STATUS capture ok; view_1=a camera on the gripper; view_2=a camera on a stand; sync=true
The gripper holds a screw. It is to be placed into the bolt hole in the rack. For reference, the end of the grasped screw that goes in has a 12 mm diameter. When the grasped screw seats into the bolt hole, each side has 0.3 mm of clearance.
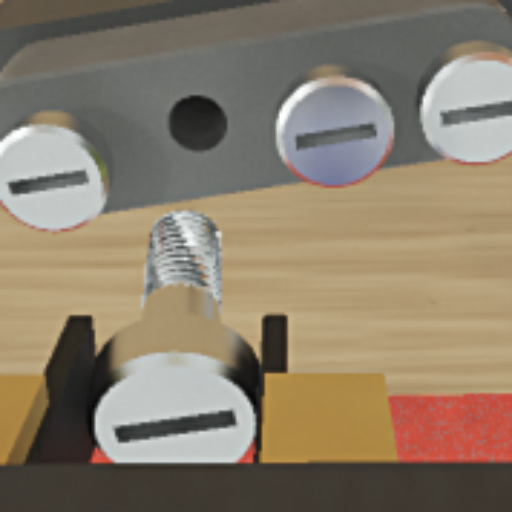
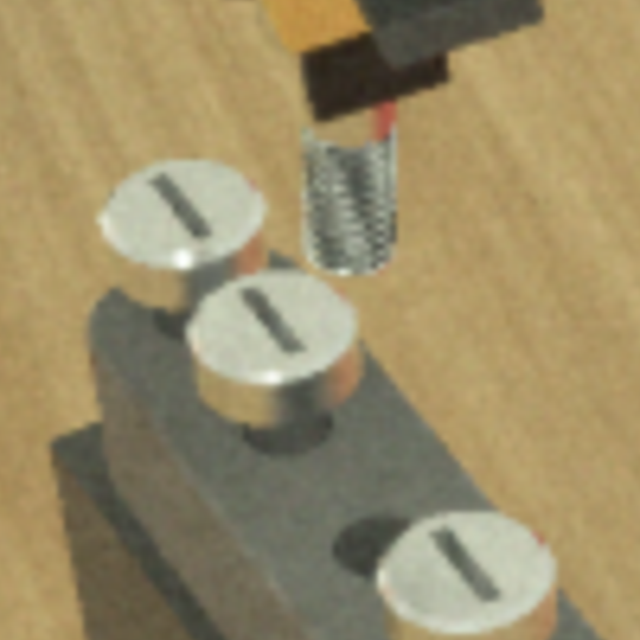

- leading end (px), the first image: (185, 237)
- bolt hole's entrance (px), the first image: (197, 123)
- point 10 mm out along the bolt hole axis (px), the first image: (194, 141)
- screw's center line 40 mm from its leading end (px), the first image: (176, 409)
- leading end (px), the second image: (349, 253)
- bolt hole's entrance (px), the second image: (379, 546)
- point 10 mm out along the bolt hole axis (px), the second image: (372, 491)
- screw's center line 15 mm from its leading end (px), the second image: (349, 153)
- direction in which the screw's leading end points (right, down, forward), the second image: [-0.06, 0.68, 0.73]
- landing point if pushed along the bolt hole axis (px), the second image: (384, 538)
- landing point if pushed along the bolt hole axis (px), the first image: (203, 128)

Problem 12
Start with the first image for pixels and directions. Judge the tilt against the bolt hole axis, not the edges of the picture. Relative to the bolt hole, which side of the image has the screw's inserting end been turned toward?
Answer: Left

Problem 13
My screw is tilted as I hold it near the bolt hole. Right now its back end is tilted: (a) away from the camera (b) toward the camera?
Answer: a

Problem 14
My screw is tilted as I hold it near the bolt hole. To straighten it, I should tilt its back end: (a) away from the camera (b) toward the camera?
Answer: b

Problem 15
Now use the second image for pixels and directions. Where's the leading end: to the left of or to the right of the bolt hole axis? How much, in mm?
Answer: right, 0.8 mm
